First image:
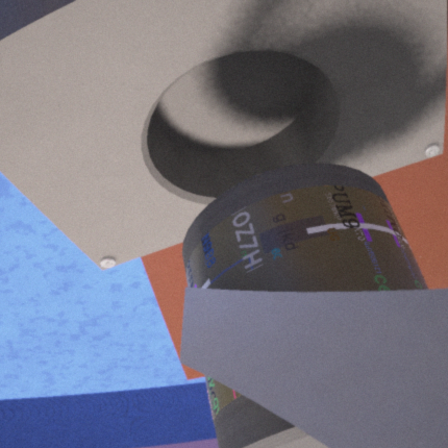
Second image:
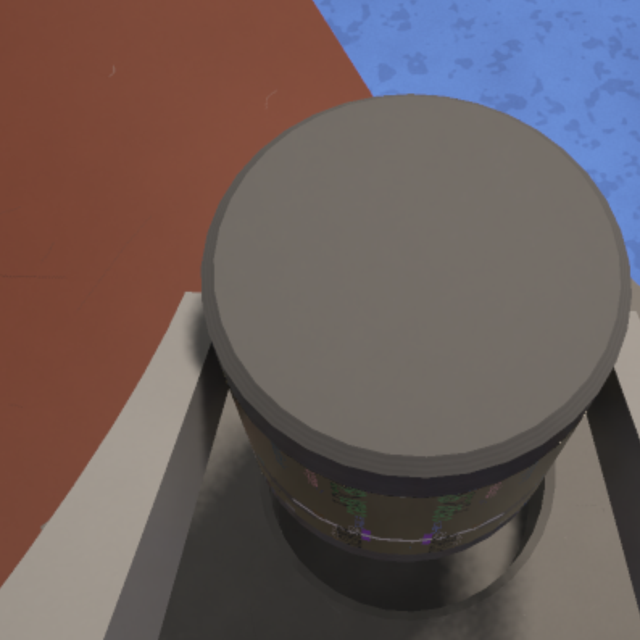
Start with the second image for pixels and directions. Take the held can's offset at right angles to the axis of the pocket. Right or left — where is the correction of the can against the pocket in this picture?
Right
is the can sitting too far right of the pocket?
no
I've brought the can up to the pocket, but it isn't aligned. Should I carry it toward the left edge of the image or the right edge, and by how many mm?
The right edge, 2 mm
